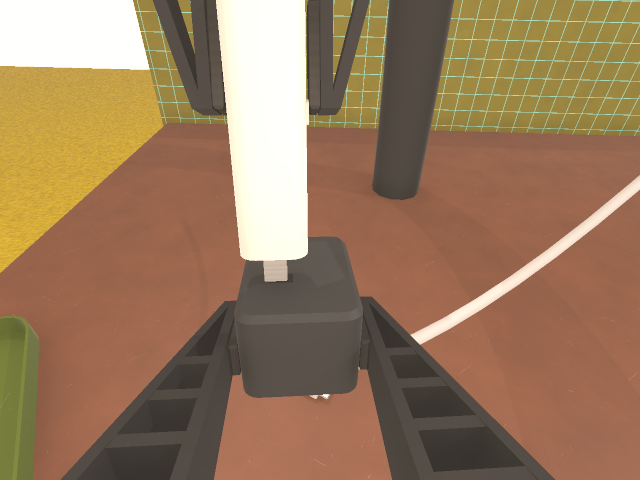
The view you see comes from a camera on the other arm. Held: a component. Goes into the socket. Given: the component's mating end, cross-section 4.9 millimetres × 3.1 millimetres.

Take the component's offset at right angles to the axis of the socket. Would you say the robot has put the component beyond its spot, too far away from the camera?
No
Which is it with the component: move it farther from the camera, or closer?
Move it farther from the camera, 0.7 mm.
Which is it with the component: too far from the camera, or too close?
Too close to the camera, 0.7 mm.
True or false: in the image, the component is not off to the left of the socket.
False
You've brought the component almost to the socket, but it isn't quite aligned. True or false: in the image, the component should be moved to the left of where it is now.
False
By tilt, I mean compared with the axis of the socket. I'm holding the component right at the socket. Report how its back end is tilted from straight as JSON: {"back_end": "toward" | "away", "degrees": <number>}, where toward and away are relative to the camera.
{"back_end": "away", "degrees": 3}
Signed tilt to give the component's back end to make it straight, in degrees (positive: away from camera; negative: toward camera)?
-3°
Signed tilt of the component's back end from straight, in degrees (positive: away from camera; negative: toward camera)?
+3°
